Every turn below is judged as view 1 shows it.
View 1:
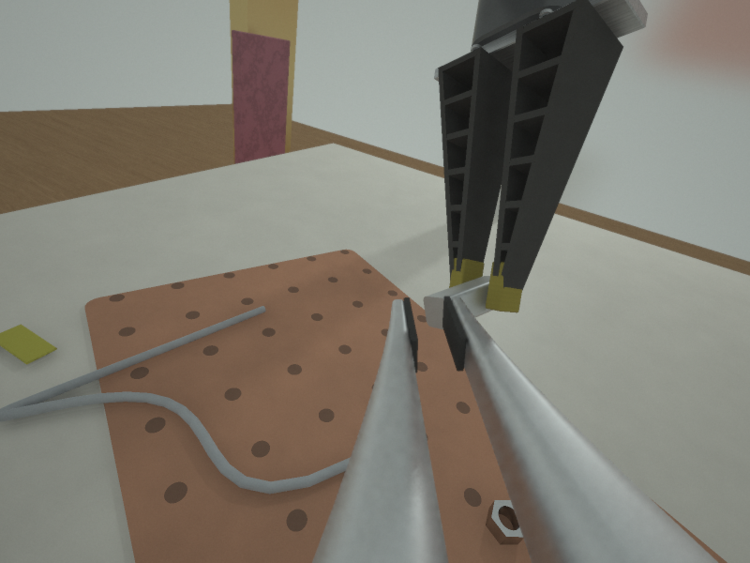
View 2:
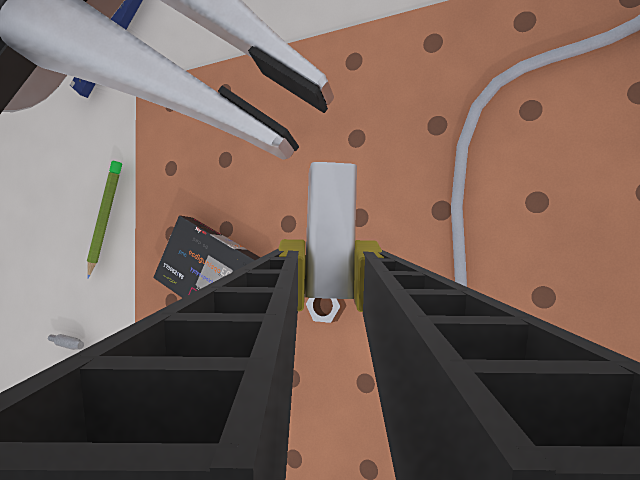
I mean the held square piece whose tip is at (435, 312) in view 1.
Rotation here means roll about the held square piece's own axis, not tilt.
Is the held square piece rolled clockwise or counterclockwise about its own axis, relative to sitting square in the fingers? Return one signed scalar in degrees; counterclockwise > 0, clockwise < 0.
4.7
